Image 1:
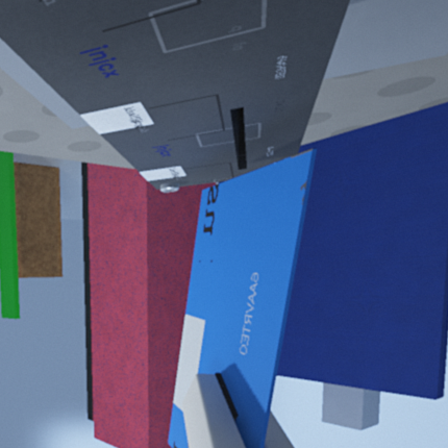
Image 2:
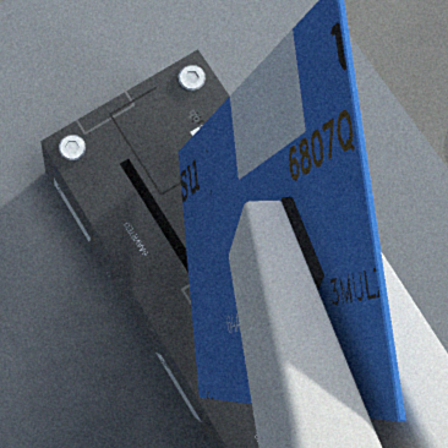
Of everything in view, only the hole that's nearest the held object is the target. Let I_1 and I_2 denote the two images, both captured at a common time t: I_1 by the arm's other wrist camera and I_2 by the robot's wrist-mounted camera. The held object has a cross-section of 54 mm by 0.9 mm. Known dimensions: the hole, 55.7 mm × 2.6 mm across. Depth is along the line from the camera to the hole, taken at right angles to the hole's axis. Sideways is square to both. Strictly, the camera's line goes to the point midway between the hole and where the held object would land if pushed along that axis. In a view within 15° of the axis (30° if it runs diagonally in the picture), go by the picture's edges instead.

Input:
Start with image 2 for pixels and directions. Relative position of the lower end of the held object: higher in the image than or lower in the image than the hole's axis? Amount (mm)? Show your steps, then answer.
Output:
Tip at (190, 269), hole at (188, 263)
Gap along the axis ≈ 7.6 mm
Pushed straight in, it lands at (185, 271)
Its miss has a component of 8.3 px toward the bottom of the picture
Scale that way ≈ 4.4 px/mm
Offset = 8.3 / 4.4 = 1.9 mm
Final answer: Lower, 1.9 mm

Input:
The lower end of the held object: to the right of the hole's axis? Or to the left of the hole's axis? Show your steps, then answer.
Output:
Tip at (190, 269), hole at (188, 263)
Gap along the axis ≈ 7.6 mm
Pushed straight in, it lands at (185, 271)
Its miss has a component of 3.7 px to the left
Scale that way ≈ 4.45 px/mm
Offset = 3.7 / 4.45 = 0.8 mm
Final answer: Left

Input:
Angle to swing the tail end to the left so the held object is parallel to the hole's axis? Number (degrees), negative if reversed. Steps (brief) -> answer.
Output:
Tip at (190, 269)
50 mm back along its center line: (267, 233)
If it were straight, that would be at (234, 255)
The difference has a component of 34.6 px to the right
At about 6.36 px/mm, that's 34.6 / 6.36 = 5.4 mm
Its tail end leans asin(5.4 / 50) = 6° that way, so its tip points to the left
Final answer: 6

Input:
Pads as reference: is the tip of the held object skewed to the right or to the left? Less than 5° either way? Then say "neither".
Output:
neither

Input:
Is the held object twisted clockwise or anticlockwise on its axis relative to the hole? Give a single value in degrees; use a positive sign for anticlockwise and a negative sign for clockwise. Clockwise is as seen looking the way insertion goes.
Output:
-29

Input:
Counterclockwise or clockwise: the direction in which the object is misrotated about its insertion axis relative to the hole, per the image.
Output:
clockwise

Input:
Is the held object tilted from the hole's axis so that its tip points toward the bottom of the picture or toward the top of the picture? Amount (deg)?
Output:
Down, 4°

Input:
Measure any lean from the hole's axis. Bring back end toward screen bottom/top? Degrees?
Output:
Toward screen bottom, 4°

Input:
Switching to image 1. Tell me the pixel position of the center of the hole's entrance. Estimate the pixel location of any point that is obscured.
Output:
(240, 145)

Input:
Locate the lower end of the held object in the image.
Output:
(246, 173)

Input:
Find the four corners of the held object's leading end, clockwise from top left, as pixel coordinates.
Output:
(204, 188), (308, 149), (312, 149), (207, 189)

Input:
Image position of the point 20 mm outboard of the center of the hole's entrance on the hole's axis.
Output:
(239, 223)

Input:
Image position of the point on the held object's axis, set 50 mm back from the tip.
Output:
(218, 360)

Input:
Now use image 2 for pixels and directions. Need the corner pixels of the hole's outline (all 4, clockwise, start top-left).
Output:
(119, 163), (128, 158), (262, 369), (252, 375)

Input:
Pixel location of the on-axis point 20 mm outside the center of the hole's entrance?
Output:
(202, 257)

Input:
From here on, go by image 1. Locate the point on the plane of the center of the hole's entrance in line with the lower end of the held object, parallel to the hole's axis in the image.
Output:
(247, 142)

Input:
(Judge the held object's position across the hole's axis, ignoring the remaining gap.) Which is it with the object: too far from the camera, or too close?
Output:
Too close to the camera, 1.3 mm.
